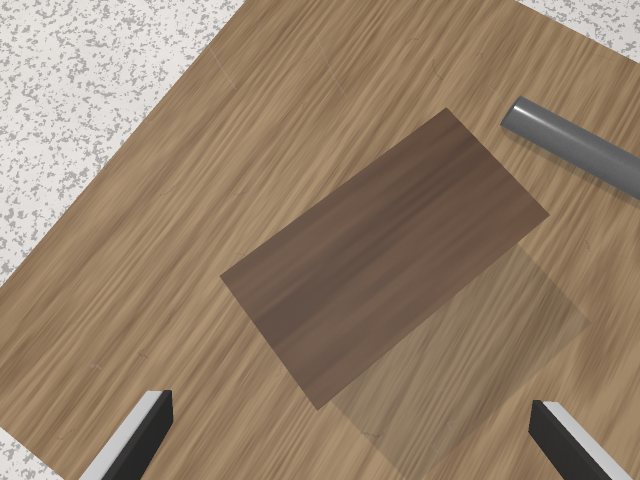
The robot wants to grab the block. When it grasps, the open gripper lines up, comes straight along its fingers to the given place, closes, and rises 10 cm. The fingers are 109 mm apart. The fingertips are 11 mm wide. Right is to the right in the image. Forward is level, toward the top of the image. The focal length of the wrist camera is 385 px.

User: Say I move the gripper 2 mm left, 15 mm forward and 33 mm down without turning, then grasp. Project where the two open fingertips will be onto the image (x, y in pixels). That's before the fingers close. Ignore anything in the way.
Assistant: (201, 350) and (475, 358)

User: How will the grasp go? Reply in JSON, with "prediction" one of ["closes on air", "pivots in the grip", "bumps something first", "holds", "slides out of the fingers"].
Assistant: {"prediction": "slides out of the fingers"}
